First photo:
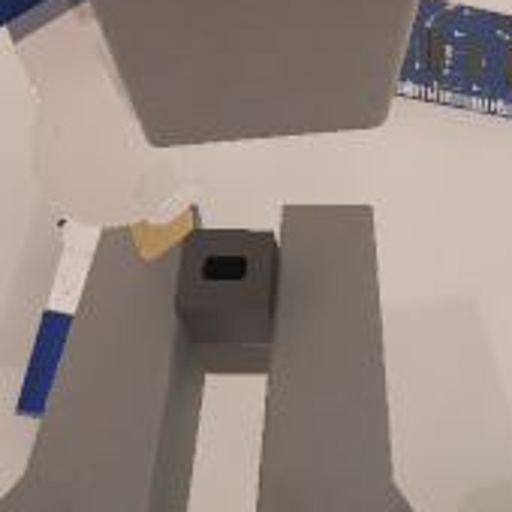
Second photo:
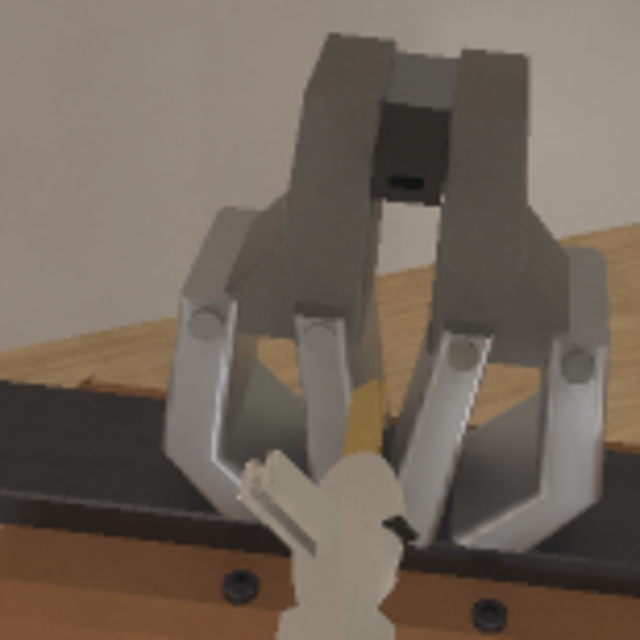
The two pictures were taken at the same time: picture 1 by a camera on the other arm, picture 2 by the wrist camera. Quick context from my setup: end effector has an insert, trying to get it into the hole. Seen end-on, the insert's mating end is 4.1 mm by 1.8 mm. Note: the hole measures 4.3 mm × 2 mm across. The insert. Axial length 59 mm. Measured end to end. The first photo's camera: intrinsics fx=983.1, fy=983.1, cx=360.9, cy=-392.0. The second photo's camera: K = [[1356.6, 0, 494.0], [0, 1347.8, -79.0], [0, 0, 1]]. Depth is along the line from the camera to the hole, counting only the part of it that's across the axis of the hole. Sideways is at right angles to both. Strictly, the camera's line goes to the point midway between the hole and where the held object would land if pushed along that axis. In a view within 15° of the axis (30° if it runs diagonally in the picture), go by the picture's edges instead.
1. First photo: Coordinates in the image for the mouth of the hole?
[224, 268]

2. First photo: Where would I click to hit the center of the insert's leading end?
[166, 234]

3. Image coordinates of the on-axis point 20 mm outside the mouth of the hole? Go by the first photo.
[195, 188]

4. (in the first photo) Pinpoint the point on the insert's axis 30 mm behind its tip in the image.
[97, 35]

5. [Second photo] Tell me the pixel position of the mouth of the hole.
[406, 182]

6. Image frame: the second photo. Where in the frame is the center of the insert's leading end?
[370, 389]

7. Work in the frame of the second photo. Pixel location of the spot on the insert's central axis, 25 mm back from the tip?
[341, 599]

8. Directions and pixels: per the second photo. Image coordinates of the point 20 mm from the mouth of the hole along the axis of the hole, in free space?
[384, 297]

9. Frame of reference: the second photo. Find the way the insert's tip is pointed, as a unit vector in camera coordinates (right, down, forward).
[0.03, -0.47, 0.88]

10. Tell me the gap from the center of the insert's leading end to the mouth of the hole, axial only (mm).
27.9 mm

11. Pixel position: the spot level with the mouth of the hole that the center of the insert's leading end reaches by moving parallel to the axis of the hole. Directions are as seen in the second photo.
[401, 218]

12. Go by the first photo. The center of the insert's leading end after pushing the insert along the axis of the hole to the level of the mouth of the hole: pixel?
[214, 341]

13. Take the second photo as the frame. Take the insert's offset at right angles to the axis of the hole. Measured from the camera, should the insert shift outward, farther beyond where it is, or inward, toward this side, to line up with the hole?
Inward

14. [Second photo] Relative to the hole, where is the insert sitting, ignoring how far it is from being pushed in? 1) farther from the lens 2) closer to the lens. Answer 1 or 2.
1

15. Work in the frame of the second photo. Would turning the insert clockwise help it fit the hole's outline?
Yes.

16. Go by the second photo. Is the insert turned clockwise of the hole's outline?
No.

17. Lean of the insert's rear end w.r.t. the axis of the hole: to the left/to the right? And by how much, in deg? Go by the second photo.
right, 2 degrees

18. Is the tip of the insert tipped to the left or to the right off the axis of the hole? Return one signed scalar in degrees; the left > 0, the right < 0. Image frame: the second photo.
+2

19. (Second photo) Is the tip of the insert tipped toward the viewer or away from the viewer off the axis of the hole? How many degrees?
0 degrees
